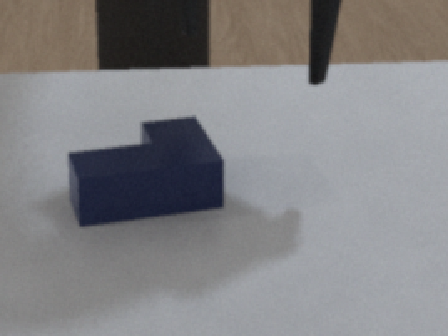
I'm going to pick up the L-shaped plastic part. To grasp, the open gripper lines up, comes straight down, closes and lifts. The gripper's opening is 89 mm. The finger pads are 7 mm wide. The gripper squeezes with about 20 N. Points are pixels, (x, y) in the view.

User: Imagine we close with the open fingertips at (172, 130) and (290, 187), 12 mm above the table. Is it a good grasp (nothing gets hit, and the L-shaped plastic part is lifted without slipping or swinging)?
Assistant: No.
